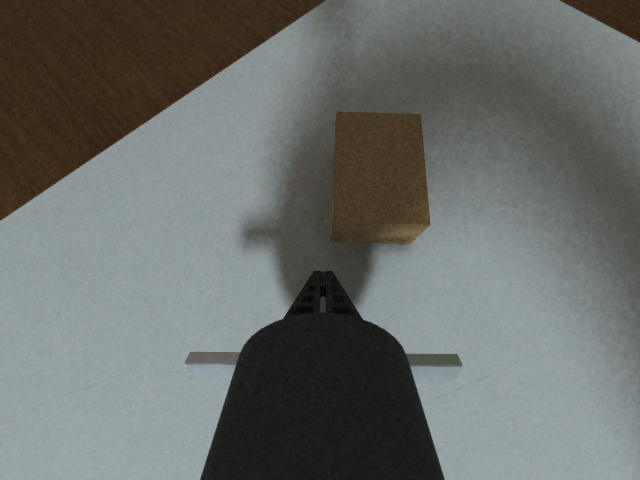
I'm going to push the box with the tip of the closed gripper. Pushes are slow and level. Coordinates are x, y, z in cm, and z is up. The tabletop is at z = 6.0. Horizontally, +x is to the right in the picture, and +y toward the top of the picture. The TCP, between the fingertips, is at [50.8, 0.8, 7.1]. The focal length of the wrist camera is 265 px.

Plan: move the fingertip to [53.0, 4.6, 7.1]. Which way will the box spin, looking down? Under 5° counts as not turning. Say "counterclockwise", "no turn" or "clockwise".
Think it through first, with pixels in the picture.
The push goes from [323, 276] to [356, 218].
In the picture, it goes mostly up.
The center of mass is at [374, 180]. Projected to the push's height, it's at [372, 185].
The push's line passes through the center of mass.
Pushing up, through the center of mass, slides it with almost no turn.
Answer: no turn
